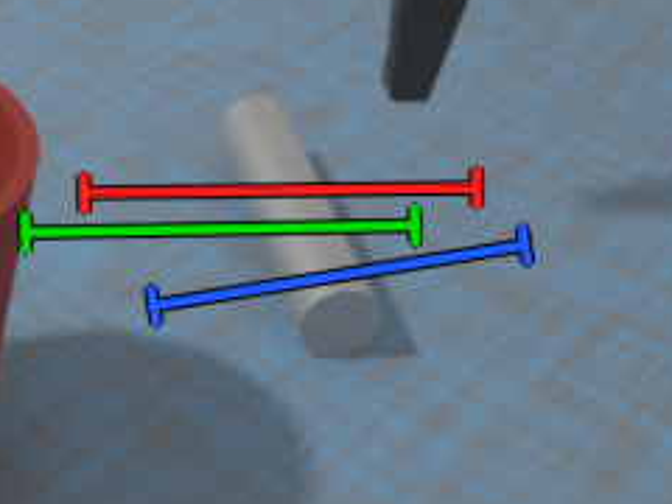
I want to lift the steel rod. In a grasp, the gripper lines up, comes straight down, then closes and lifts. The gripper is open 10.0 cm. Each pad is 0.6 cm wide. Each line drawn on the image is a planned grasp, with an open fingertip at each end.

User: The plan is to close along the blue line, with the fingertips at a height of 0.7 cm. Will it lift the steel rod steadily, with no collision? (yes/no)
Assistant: yes
